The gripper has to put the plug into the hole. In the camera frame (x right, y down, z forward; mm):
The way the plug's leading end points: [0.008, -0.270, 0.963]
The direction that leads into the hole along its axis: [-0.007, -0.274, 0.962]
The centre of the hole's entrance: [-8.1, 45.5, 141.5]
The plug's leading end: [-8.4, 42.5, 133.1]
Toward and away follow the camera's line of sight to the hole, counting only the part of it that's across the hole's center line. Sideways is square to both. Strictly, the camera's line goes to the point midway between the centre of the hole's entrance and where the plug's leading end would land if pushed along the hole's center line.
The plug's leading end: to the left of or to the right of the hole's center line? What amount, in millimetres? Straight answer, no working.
0.9 mm left

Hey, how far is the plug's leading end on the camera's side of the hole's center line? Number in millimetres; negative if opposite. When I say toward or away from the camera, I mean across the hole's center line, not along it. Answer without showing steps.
5.2

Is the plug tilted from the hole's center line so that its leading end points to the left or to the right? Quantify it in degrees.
1° right
